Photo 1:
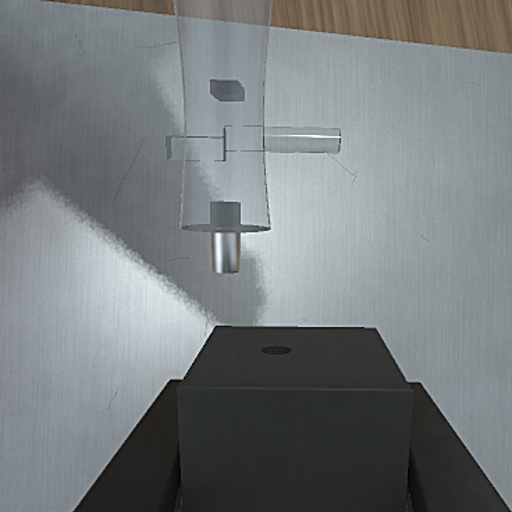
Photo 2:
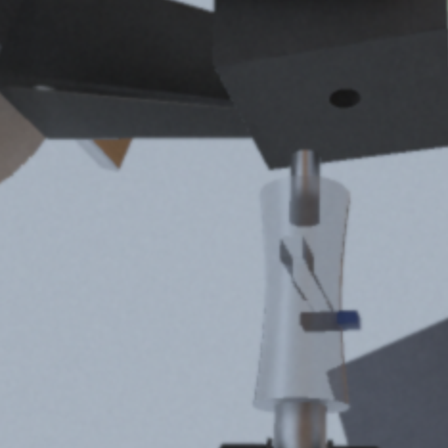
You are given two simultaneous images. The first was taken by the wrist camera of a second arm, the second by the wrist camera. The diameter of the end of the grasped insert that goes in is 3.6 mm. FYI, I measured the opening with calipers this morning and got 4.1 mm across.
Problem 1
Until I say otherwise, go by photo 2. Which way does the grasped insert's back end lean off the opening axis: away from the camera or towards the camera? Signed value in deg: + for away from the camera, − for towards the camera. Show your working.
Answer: Tip at [305, 157]
30 mm back along its center line: [300, 402]
If it were straight, that would be at [308, 401]
The difference has a component of 1.2 px away from the camera
At about 1.88 px/mm, that's 1.2 / 1.88 = 0.6 mm
Its back end leans asin(0.6 / 30) = 1° that way, so its tip points towards the camera
So: 1
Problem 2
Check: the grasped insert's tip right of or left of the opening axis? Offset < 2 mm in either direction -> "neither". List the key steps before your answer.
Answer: Tip at [305, 157], opening at [344, 98]
Gap along the axis ≈ 11.2 mm
Pushed straight in, it lands at [304, 74]
Its miss has a component of 39.7 px left
Scale that way ≈ 7.91 px/mm
Offset = 39.7 / 7.91 = 5.0 mm
So: left
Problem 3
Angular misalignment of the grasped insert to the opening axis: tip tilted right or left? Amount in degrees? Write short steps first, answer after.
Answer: Tip at [305, 157]
30 mm back along its center line: [300, 402]
If it were straight, that would be at [308, 401]
The difference has a component of 8.0 px left
At about 8.94 px/mm, that's 8.0 / 8.94 = 0.9 mm
Its back end leans asin(0.9 / 30) = 2° that way, so its tip points right
So: right, 2 degrees
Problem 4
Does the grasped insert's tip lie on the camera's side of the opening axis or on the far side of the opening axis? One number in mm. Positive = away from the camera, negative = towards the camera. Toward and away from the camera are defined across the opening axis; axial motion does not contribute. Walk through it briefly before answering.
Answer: Photo 2: tip at [305, 157], opening at [344, 98]
Photo 1: tip at [226, 270], opening at [276, 350]
Let g be the gap along the axis, d the offset away from photo 2's camera, and s the offset to the right in photo 2
s ≈ -5.0 mm
In photo 2 it looks 6.3 mm out along the axis: 0.83 g + 0.56 d + 0.02 s = 6.3
In photo 1 it looks -6.2 mm across the axis (right is positive): 0.98 d + 0.22 s = -6.2
Solving: g = 11.2 mm, d = -5.2 mm
So: -5.2
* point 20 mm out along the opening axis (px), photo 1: [276, 197]
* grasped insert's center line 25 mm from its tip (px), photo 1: [223, 43]
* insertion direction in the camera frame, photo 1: [-0.01, 0.97, 0.25]
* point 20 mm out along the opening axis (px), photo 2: [348, 242]
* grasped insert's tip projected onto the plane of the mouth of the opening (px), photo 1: [228, 358]
